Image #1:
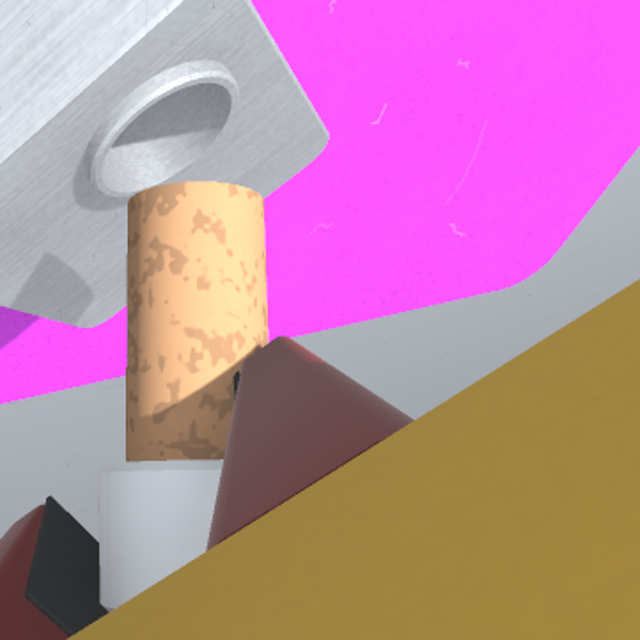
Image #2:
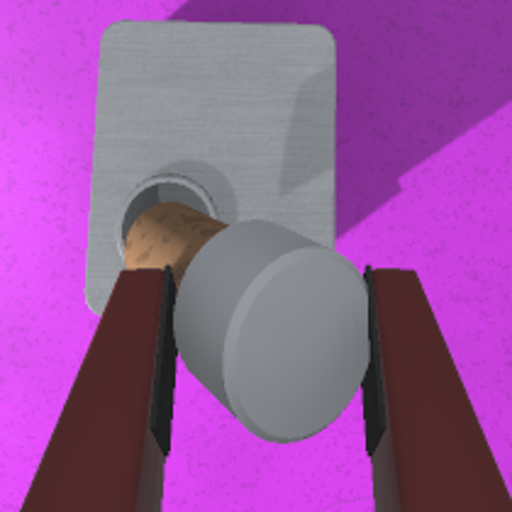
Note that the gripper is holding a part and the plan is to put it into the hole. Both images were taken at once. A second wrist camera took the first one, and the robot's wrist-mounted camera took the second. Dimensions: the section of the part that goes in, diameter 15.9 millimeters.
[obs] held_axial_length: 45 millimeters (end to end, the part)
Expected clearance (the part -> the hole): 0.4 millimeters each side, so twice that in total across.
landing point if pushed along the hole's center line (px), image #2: (171, 235)
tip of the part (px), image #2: (165, 246)
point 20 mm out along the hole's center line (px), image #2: (148, 257)
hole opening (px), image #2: (166, 229)
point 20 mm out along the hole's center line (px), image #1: (261, 289)
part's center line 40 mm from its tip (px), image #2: (288, 331)
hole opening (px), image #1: (167, 140)
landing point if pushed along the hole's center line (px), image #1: (157, 143)
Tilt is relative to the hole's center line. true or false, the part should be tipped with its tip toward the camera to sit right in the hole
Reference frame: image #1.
false
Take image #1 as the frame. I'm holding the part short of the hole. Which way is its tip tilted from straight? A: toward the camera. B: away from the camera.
A
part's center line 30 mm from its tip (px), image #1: (199, 478)
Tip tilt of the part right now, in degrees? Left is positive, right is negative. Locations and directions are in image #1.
-31°
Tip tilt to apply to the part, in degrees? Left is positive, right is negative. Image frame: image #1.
+31°
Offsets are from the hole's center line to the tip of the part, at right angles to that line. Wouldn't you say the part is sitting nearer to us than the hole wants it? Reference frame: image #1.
Yes
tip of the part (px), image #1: (195, 204)
